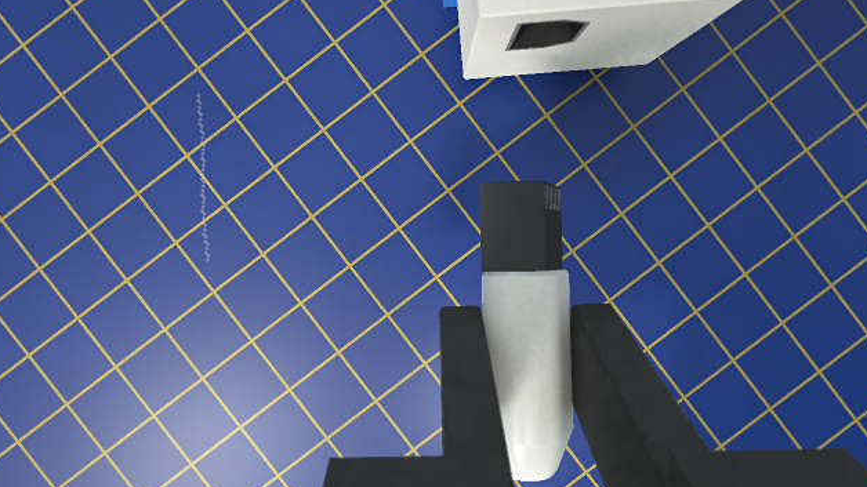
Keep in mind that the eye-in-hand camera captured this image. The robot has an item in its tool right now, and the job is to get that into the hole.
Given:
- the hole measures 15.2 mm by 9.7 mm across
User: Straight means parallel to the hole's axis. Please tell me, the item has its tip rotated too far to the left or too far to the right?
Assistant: Too far to the right.

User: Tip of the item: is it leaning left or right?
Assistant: Right.

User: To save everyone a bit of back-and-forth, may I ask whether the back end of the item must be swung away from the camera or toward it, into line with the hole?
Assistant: Away

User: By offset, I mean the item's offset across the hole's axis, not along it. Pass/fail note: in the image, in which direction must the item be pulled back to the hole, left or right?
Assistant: Right

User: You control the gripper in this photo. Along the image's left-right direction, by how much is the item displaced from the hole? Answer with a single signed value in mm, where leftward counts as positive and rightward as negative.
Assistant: +5 mm

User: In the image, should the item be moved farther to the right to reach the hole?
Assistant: Yes

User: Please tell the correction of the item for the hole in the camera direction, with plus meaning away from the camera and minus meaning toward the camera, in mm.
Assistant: -2 mm

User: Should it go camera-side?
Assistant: Yes.

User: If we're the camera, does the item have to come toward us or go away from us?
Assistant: toward us
